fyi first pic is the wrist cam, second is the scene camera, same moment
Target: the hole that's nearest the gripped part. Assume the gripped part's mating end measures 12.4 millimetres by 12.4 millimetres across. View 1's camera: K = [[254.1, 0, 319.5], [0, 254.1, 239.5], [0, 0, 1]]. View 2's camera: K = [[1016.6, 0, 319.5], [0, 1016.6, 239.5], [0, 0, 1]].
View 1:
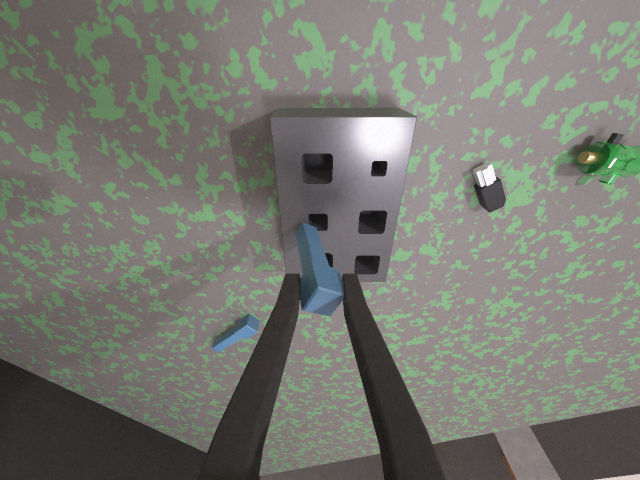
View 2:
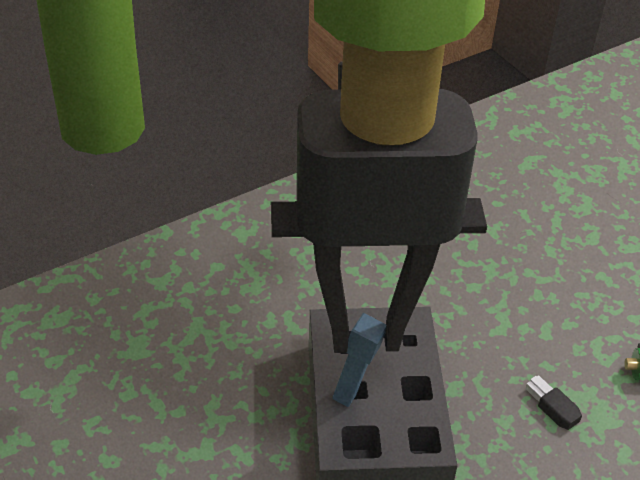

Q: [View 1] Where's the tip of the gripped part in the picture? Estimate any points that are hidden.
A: [305, 231]
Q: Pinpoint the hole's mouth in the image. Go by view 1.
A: [317, 222]
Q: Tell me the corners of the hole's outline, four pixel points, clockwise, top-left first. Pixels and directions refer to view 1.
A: [307, 214], [327, 214], [327, 231], [308, 231]
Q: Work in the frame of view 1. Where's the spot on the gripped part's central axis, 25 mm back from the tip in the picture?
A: [311, 250]
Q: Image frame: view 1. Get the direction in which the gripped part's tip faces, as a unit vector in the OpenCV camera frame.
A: [-0.18, -0.54, 0.82]
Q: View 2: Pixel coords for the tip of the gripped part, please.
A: [343, 397]
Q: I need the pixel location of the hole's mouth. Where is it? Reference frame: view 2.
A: [356, 389]
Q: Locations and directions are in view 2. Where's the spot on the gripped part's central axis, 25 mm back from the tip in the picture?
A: [352, 373]
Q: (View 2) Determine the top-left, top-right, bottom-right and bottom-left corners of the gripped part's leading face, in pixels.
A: [339, 387], [354, 395], [347, 406], [332, 398]
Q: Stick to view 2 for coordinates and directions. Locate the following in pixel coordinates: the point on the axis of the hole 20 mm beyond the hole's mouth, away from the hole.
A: [358, 371]
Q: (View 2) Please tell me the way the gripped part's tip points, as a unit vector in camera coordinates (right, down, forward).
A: [-0.21, 0.69, 0.69]
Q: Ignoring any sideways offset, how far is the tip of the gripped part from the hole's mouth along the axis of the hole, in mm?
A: 1.5 mm
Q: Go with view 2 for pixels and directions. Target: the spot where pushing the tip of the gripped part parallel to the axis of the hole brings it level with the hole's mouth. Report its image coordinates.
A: [343, 398]
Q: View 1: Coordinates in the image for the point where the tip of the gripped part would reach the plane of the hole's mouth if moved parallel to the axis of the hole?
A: [306, 230]
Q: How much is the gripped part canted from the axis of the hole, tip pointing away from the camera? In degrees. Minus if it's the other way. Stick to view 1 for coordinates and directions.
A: 1
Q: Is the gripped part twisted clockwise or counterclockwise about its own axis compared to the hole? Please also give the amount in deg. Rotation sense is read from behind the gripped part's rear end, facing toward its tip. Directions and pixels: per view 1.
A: 29° clockwise
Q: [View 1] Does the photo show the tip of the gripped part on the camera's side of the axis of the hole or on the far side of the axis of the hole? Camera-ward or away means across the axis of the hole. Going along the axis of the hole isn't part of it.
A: Far side
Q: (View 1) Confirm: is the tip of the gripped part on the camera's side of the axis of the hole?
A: No
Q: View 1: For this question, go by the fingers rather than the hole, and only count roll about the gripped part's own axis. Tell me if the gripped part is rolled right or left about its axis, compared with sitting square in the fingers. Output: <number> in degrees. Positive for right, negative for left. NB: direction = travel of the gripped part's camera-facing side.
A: 29
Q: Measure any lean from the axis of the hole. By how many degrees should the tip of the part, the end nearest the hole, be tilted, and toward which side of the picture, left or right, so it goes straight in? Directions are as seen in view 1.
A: 10° to the right
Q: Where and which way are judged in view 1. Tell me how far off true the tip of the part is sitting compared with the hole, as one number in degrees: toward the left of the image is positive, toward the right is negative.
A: 10°
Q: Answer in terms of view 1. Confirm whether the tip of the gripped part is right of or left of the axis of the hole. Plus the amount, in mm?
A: 8.3 mm left
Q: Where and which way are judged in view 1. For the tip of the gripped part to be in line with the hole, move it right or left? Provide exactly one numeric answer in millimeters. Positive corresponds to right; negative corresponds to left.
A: 8.3
